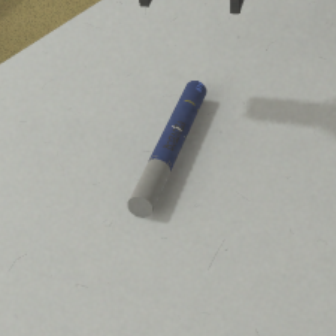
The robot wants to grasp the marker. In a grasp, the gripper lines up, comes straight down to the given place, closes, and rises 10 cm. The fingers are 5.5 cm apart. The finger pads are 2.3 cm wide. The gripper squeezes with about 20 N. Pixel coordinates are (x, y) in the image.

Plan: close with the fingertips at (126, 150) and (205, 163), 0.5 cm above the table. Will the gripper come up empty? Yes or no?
No
